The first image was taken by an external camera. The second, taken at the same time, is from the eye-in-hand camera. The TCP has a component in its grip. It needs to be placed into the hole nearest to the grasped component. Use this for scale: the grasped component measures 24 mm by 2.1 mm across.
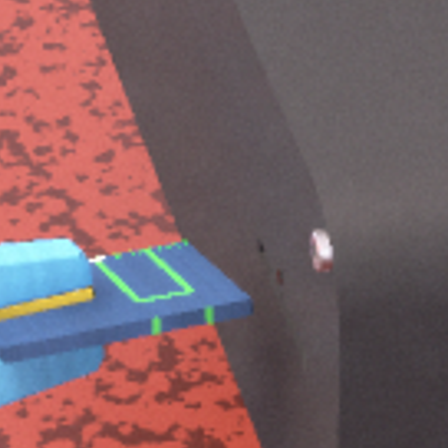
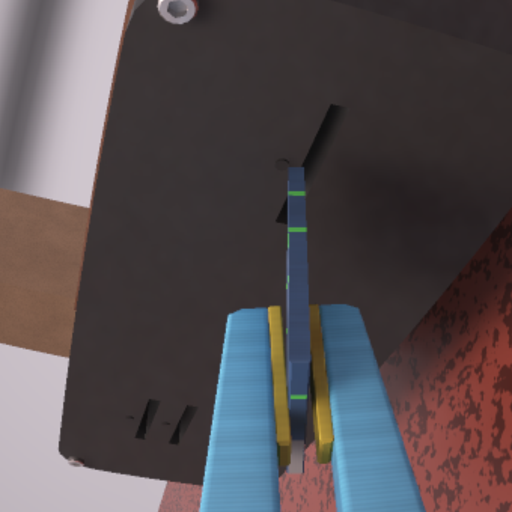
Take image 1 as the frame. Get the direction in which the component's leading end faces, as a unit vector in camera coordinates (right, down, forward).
[0.91, -0.19, 0.36]
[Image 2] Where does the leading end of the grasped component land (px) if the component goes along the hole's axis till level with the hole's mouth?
(293, 200)
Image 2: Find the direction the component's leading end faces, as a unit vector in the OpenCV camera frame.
[0.01, -0.58, 0.81]
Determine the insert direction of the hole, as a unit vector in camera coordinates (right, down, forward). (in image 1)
[0.96, -0.16, 0.24]
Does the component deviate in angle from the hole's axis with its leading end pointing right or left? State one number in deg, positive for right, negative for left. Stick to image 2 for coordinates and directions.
0
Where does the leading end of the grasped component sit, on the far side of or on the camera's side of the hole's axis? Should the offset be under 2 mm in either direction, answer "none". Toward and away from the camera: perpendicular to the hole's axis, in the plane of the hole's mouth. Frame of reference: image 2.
far side
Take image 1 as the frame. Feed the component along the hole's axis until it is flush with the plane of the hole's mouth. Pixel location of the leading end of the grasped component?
(268, 269)
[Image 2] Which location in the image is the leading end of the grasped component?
(294, 232)
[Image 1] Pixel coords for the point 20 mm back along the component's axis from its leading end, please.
(67, 306)
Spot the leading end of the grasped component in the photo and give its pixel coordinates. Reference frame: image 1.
(220, 276)
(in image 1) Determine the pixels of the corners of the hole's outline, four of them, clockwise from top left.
(258, 235), (307, 354), (307, 371), (258, 253)
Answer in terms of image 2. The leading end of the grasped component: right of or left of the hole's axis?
left
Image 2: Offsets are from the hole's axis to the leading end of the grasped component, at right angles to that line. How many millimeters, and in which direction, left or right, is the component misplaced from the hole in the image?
2.5 mm, left
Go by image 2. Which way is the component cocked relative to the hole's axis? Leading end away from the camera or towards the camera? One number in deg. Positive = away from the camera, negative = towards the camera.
7
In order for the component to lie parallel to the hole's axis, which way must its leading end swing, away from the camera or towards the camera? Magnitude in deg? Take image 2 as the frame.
towards, 7 degrees
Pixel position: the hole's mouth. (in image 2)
(309, 169)
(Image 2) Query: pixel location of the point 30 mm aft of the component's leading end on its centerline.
(297, 410)
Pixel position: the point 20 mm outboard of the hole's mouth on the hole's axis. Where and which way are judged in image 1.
(124, 327)
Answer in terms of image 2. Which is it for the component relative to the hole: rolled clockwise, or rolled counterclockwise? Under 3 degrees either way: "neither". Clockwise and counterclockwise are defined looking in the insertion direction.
counterclockwise
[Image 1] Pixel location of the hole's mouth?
(282, 302)
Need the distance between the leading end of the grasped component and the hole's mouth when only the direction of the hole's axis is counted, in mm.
6.3 mm
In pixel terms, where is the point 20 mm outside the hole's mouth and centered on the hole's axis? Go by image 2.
(315, 283)
